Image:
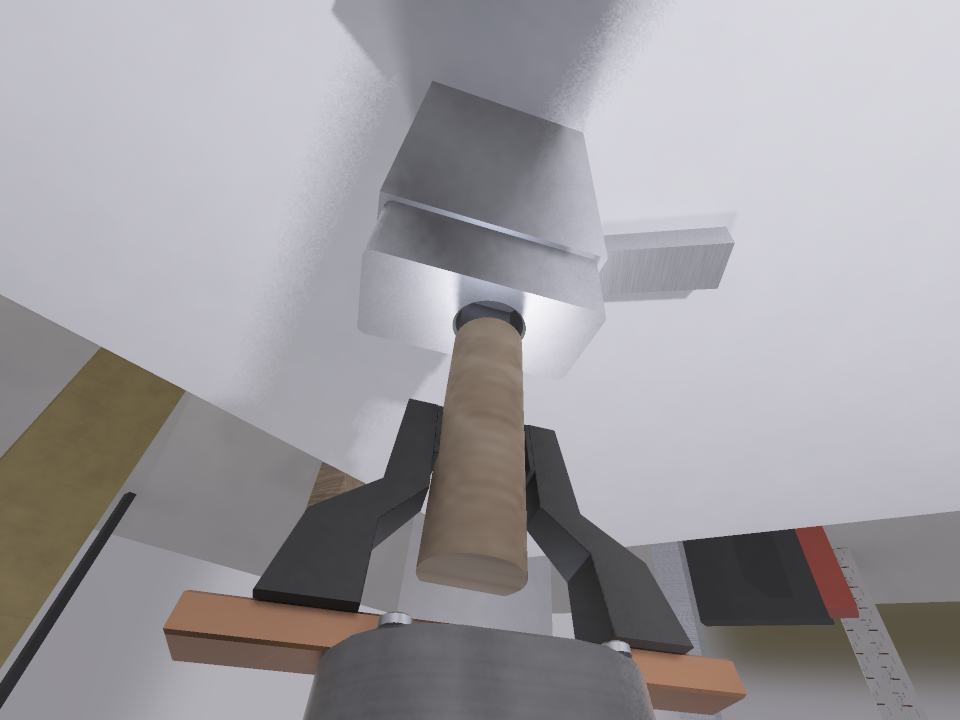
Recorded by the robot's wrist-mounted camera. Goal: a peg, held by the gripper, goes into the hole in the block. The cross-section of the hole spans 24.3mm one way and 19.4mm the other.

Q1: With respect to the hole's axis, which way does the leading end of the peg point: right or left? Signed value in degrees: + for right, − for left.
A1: -0.8
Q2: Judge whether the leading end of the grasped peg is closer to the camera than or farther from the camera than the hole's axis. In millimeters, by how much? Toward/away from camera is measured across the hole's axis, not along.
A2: closer, 1.2 mm
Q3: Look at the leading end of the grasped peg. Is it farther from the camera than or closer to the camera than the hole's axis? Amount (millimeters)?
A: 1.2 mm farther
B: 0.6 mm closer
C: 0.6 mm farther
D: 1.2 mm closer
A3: D
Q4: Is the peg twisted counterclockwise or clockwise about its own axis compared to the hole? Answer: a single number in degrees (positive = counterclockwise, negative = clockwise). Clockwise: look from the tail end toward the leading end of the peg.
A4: -0.9
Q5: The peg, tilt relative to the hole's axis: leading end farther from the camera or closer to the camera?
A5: farther
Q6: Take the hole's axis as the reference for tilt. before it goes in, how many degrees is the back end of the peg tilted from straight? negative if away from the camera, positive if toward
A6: +8.2°
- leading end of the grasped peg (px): [488, 345]
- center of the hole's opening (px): [488, 328]
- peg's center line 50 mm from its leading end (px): [479, 471]
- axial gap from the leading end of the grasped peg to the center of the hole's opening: 9.0 mm
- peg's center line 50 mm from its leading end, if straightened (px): [475, 485]
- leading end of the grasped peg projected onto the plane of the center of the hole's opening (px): [489, 326]
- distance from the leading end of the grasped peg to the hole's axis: 1.2 mm
